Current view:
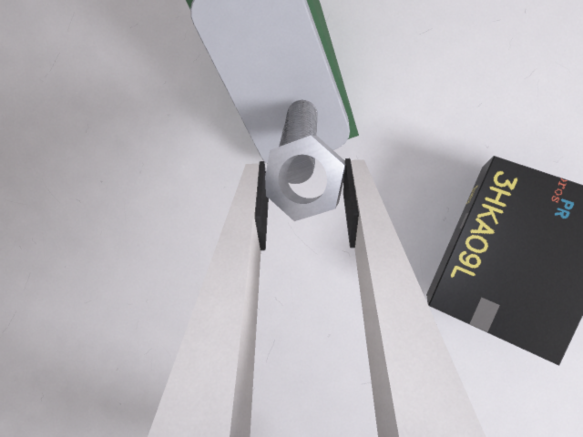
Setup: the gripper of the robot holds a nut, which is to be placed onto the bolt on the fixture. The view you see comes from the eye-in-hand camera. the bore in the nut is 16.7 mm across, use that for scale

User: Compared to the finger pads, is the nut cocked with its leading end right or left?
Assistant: right
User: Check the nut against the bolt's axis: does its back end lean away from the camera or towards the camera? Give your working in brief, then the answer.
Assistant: Leading end at (309, 175)
10 mm back along its center line: (304, 178)
If it were straight, that would be at (307, 190)
The difference has a component of 9.7 px towards the camera
At about 2.48 px/mm, that's 9.7 / 2.48 = 3.9 mm
Its back end leans asin(3.9 / 10) = 23° that way, so its leading end points away from the camera
So: towards
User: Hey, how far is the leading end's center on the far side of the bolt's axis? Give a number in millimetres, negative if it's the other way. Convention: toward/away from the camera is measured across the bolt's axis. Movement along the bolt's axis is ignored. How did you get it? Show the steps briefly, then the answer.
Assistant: Leading end at (309, 175), bolt at (294, 167)
Gap along the axis ≈ 9.9 mm
Pushed straight on, it lands at (310, 163)
Its miss has a component of 6.5 px towards the camera
Scale that way ≈ 2.26 px/mm
Offset = 6.5 / 2.26 = 2.9 mm
So: -2.9
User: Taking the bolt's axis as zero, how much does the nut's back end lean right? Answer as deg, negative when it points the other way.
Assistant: -10
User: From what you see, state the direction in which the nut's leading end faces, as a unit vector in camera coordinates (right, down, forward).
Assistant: [0.20, -0.18, 0.96]
